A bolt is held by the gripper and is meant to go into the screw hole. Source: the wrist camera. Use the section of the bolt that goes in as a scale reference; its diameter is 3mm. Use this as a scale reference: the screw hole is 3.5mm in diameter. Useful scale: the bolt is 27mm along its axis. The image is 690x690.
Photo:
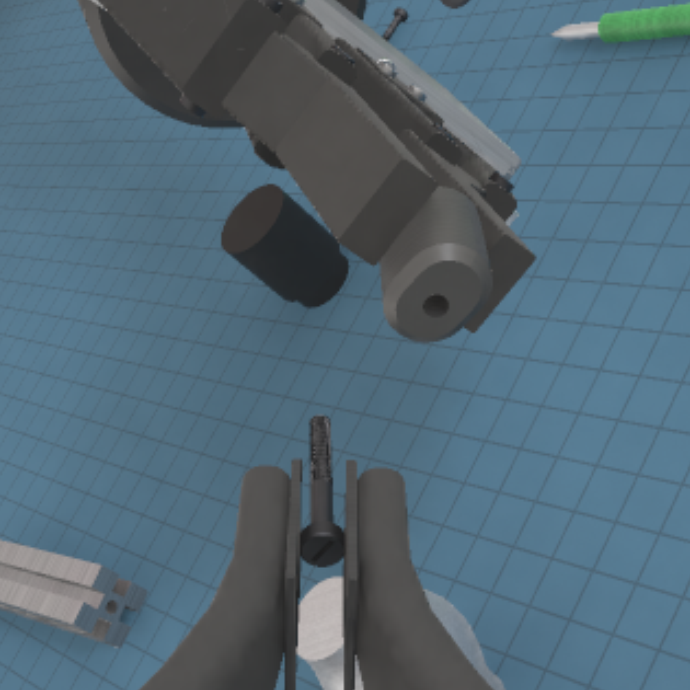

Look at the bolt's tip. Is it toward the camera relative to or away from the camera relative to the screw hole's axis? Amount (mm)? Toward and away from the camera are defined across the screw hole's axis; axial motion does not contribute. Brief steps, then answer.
Tip at (320, 422), screw hole at (436, 306)
Gap along the axis ≈ 3.5 mm
Pushed straight in, it lands at (319, 408)
Its miss has a component of 93.8 px away from the camera
Scale that way ≈ 6.15 px/mm
Offset = 93.8 / 6.15 = 15.3 mm
So: away, 15.3 mm

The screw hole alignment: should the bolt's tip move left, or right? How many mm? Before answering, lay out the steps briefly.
Tip at (320, 422), screw hole at (436, 306)
Gap along the axis ≈ 3.5 mm
Pushed straight in, it lands at (319, 408)
Its miss has a component of 122.9 px left
Scale that way ≈ 7.27 px/mm
Offset = 122.9 / 7.27 = 16.9 mm
So: right, 16.9 mm

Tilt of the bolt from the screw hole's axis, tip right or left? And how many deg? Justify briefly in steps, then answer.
Tip at (320, 422)
20 mm back along its center line: (321, 513)
If it were straight, that would be at (320, 513)
The difference has a component of 1.5 px right
At about 7.92 px/mm, that's 1.5 / 7.92 = 0.2 mm
Its rear end leans asin(0.2 / 20) = 1° that way, so its tip points left
So: left, 1°

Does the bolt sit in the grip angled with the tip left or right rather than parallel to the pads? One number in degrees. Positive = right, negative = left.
-2

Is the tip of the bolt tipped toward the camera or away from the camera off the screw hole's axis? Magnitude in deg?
0°
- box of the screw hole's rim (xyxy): [423, 294, 449, 317]
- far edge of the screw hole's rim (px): (436, 317)
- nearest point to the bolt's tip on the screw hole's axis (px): (438, 319)
